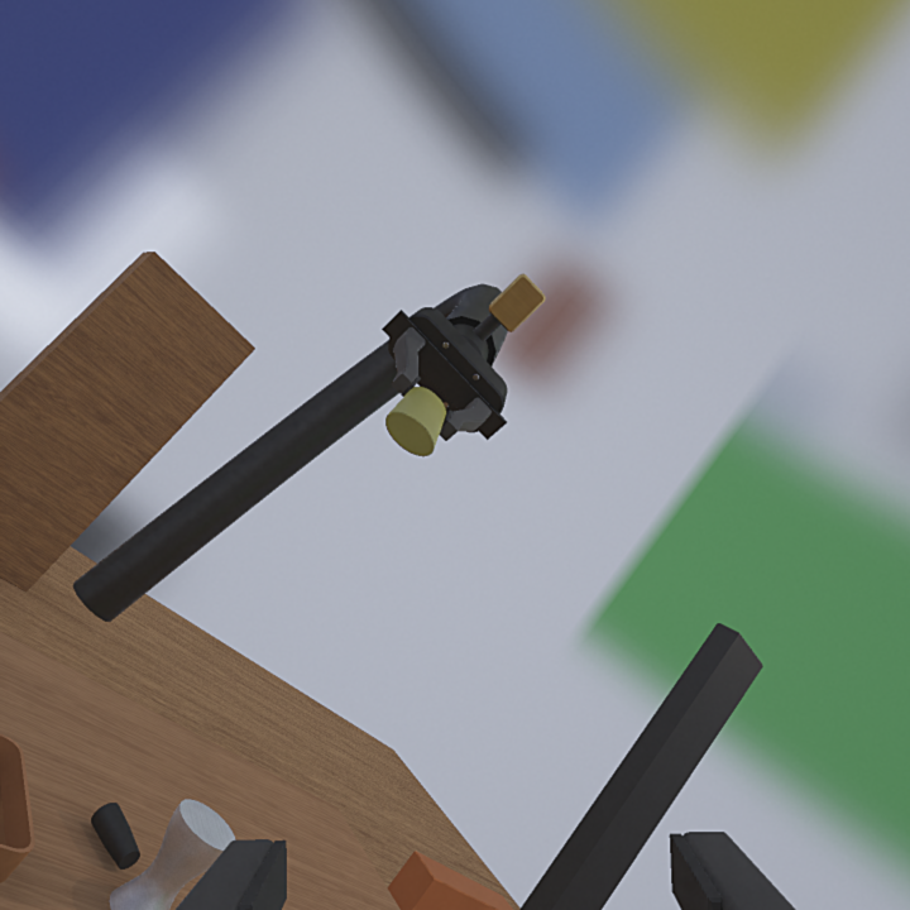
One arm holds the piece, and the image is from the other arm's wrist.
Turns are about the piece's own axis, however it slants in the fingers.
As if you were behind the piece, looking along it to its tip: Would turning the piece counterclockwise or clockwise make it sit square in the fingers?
Counterclockwise
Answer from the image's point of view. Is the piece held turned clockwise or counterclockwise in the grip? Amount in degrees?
5 deg counterclockwise
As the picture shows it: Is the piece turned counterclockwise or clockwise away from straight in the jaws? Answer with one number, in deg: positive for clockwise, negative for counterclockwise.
-5
